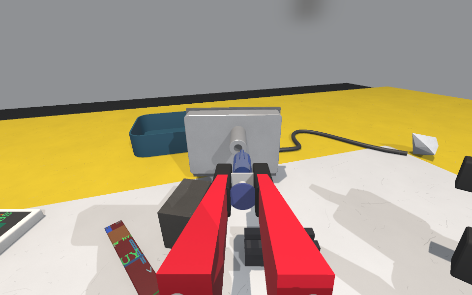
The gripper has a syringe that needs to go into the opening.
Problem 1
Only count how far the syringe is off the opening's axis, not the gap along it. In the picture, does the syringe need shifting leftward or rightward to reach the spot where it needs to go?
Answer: It needs shifting leftward.

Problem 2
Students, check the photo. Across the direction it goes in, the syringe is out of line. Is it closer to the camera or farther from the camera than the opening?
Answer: Farther

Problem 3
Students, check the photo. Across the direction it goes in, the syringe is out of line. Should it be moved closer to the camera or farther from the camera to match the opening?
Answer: Closer

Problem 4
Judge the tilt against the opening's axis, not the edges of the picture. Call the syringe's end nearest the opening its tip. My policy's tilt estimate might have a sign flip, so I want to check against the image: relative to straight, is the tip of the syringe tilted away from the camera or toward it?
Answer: The tip is tilted away from the camera.

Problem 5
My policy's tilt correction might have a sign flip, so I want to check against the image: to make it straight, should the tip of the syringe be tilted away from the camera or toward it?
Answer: The tip should be tilted toward the camera.

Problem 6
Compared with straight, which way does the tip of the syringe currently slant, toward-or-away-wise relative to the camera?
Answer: Away from the camera
